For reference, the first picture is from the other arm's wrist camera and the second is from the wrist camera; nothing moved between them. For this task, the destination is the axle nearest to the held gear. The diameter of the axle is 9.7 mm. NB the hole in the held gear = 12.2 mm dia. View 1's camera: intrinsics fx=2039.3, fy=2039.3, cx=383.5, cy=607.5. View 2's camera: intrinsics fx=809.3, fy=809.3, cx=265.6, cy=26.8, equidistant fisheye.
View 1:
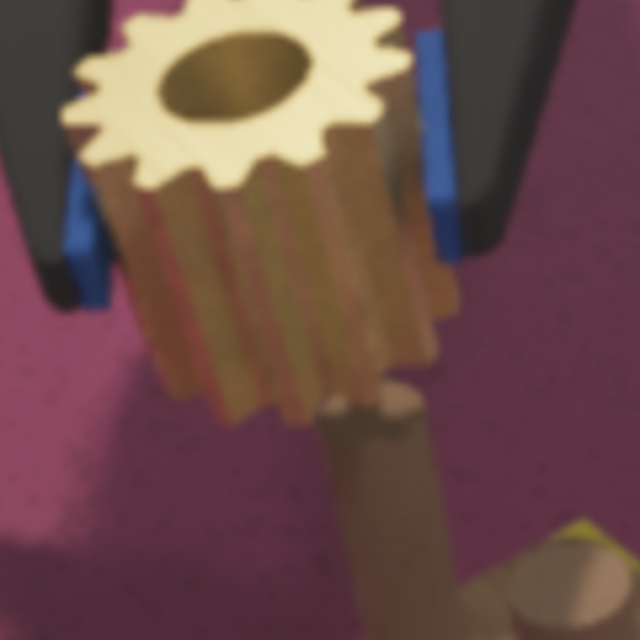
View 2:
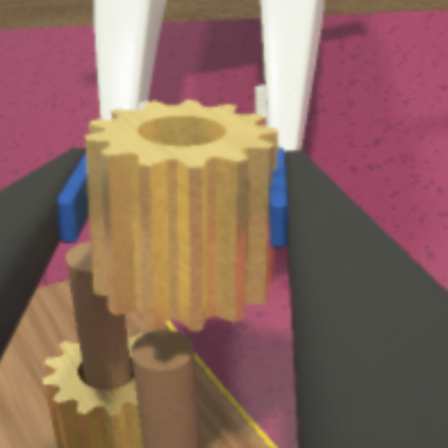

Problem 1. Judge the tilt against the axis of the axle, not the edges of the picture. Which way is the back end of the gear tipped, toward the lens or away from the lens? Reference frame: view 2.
Away from the lens

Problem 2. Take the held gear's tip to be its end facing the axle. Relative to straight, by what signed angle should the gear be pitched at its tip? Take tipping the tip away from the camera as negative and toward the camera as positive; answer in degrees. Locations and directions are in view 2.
-5.5°

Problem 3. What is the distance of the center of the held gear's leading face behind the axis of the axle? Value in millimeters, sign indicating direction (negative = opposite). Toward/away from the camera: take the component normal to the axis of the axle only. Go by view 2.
1.1

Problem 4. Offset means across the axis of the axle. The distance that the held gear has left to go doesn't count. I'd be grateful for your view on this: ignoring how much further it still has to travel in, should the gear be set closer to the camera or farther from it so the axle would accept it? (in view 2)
closer
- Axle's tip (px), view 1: x=370, y=415
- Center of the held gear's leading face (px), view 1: x=302, y=317
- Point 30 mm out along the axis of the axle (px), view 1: x=307, y=113
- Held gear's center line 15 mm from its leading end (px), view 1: x=261, y=172
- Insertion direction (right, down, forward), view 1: [0.16, 0.72, 0.67]
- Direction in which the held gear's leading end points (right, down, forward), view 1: [0.18, 0.65, 0.74]
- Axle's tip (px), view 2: x=162, y=349
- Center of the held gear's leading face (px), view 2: x=183, y=281
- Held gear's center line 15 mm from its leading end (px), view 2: x=182, y=189
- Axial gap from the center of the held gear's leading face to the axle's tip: 12.3 mm
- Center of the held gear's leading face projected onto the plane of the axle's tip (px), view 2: x=187, y=343
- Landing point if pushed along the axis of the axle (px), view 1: x=328, y=432
